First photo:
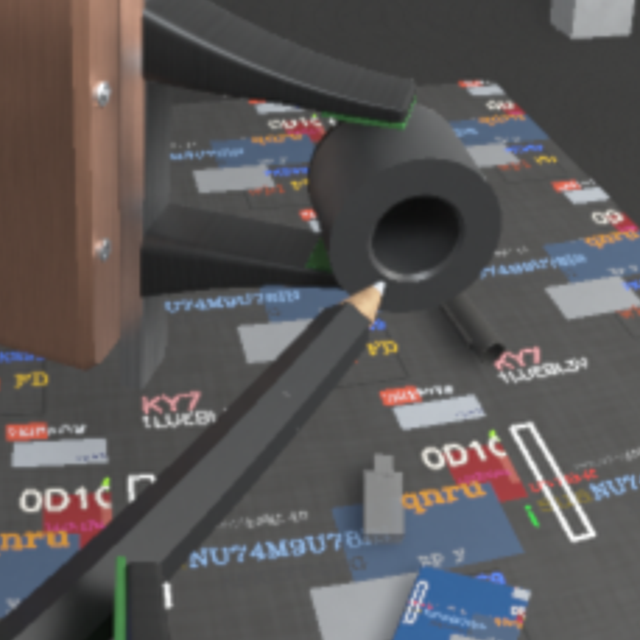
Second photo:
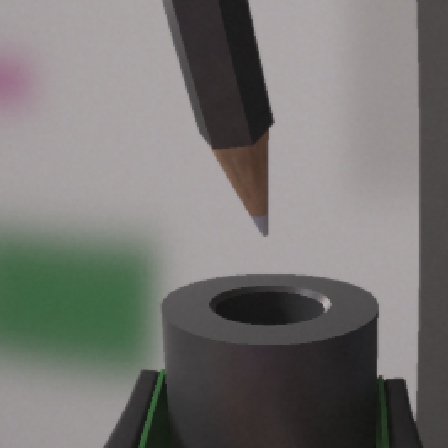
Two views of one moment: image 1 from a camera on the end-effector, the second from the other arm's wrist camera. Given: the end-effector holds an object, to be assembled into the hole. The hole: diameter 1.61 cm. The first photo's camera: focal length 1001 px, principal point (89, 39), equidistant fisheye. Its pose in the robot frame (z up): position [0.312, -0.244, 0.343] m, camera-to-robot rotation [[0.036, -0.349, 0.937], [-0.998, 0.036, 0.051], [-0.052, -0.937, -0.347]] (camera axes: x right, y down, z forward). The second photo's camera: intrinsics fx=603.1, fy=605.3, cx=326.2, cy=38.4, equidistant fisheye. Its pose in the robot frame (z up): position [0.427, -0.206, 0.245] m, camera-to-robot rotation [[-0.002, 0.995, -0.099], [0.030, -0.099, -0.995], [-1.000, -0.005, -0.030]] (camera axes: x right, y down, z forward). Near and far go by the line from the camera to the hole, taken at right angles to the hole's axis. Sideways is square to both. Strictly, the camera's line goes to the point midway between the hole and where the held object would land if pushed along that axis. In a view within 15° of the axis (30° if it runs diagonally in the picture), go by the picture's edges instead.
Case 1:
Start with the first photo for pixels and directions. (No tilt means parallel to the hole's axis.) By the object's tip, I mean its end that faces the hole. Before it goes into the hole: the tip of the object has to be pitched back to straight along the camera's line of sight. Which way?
Toward the lens
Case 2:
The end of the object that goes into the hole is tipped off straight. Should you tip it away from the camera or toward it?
toward
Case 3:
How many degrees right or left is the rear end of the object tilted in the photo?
24.4° left.
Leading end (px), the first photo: (381, 284)
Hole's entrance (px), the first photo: (417, 239)
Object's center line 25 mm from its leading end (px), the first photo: (325, 350)
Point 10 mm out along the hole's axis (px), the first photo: (431, 270)
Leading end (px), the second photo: (265, 234)
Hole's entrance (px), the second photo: (269, 303)
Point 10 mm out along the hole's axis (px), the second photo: (268, 238)
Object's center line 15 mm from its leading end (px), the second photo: (239, 140)
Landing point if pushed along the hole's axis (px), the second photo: (266, 326)
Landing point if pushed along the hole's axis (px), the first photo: (365, 243)
